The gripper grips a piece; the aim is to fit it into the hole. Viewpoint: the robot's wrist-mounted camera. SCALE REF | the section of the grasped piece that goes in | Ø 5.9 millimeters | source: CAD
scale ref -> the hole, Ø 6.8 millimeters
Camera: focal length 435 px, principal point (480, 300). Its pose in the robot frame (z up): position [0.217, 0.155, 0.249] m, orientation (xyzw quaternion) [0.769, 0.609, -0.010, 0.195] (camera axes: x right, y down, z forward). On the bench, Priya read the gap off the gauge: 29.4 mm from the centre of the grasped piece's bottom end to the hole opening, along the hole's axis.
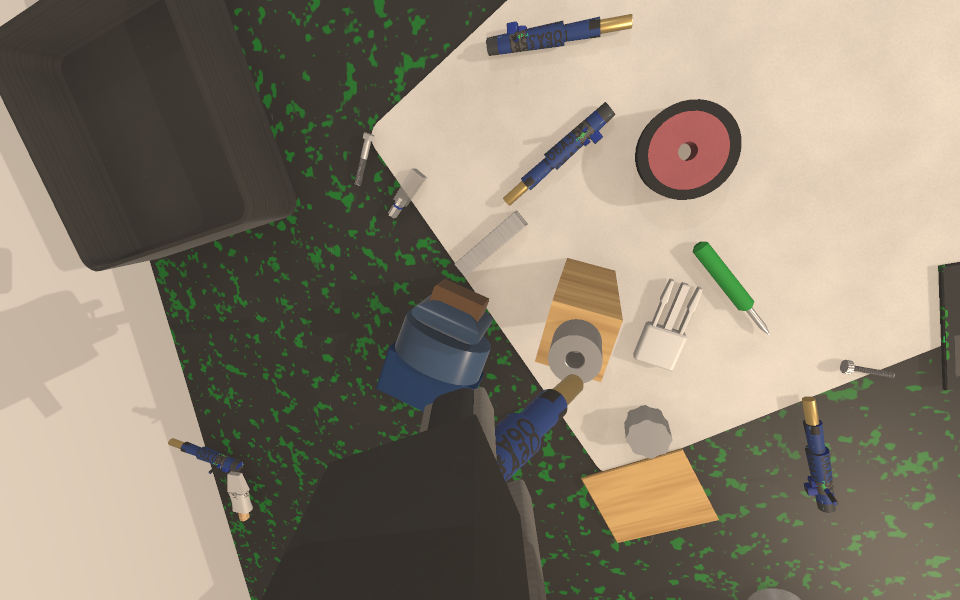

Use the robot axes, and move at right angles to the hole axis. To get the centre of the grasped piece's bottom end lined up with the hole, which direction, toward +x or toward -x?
+x
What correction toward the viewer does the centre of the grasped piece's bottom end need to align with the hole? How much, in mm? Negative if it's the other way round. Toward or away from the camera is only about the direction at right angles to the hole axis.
-6
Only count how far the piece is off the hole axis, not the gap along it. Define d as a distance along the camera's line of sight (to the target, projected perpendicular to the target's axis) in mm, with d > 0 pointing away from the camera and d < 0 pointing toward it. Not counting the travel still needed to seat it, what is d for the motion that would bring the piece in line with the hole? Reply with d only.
6
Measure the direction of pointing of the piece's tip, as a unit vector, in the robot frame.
[0.11, 0.33, -0.94]
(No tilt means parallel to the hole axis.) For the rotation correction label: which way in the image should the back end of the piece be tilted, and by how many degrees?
Right, 20°
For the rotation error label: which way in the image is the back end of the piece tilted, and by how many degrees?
Left, 20°
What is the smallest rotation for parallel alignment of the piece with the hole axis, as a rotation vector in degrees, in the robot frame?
[-19, 6, 0]
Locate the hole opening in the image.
(574, 360)
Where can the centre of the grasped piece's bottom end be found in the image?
(574, 383)
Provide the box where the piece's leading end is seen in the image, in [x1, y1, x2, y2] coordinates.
[565, 373, 584, 392]
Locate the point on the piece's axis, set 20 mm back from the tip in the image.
(542, 413)
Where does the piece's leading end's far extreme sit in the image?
(573, 392)
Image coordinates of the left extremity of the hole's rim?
(565, 358)
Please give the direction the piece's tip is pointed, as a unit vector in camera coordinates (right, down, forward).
[0.57, -0.23, 0.79]
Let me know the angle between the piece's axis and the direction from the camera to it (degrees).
34
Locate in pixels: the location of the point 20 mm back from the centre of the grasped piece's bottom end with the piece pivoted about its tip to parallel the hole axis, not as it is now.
(570, 420)
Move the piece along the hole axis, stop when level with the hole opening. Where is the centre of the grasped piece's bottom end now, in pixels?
(578, 344)
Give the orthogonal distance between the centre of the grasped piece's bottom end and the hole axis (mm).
6
